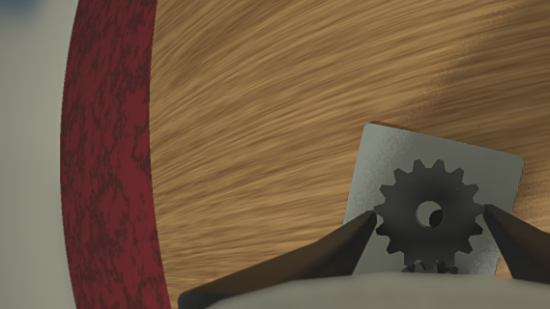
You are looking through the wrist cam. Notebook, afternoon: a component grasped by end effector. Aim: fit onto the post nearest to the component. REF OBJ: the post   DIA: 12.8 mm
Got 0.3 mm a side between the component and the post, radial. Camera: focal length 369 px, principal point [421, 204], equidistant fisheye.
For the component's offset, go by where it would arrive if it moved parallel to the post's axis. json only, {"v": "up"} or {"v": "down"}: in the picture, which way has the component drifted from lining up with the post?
{"v": "up"}

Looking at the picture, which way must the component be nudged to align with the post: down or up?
Down

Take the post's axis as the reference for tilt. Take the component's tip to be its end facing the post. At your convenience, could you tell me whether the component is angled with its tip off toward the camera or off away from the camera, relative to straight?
Away

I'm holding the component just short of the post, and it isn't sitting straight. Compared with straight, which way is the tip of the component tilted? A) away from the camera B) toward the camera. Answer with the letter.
A

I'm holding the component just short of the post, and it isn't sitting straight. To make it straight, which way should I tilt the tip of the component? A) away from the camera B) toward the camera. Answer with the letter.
B
